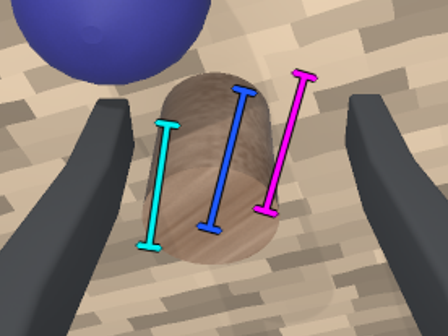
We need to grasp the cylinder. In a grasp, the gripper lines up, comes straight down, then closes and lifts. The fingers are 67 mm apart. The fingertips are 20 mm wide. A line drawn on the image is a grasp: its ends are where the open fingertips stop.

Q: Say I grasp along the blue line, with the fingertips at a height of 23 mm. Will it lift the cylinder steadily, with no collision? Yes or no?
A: Yes
